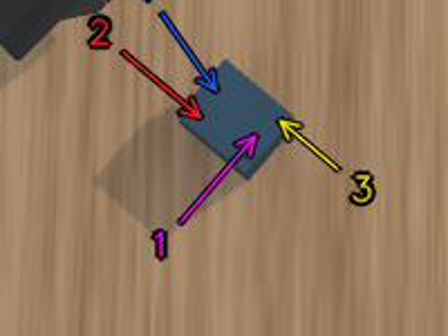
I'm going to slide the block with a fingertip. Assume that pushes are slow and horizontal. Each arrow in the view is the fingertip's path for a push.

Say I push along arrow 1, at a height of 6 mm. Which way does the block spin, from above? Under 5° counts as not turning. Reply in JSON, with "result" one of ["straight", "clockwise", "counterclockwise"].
{"result": "counterclockwise"}
